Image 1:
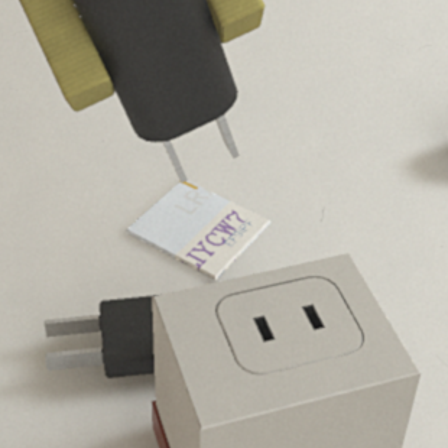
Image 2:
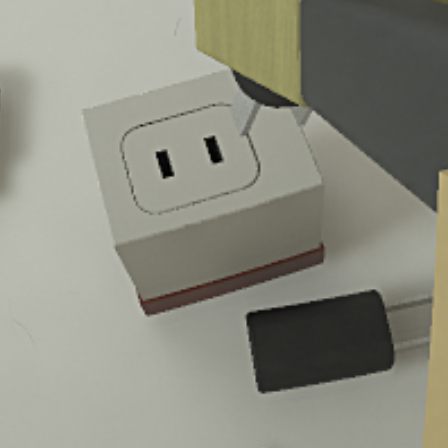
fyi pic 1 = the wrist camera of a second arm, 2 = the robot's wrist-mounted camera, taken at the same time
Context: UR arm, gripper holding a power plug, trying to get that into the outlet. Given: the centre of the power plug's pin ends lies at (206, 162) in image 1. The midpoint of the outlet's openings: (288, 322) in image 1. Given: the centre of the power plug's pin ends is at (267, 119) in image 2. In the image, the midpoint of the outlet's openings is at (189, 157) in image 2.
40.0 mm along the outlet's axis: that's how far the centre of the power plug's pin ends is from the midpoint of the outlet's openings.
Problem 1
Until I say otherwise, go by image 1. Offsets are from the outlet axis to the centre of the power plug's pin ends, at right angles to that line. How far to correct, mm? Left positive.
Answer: -21 mm

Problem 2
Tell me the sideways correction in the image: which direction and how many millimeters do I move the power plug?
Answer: Right, 21 mm

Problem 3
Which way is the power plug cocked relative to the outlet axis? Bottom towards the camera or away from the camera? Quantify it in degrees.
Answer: 6° away

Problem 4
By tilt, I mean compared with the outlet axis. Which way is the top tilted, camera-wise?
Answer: Toward the camera.

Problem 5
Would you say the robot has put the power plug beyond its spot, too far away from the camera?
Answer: Yes

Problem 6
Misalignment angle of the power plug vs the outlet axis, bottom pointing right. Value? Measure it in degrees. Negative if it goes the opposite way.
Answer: 16

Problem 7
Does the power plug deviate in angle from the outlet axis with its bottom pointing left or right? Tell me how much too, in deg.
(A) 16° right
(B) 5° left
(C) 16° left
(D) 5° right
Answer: A
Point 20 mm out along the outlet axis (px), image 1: (294, 265)
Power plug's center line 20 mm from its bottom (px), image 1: (180, 97)
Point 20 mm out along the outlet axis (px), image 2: (179, 117)
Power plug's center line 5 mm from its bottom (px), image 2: (273, 105)
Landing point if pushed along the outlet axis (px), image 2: (272, 199)
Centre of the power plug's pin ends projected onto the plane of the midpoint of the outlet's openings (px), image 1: (204, 284)

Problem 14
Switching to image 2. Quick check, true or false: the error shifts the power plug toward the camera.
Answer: True
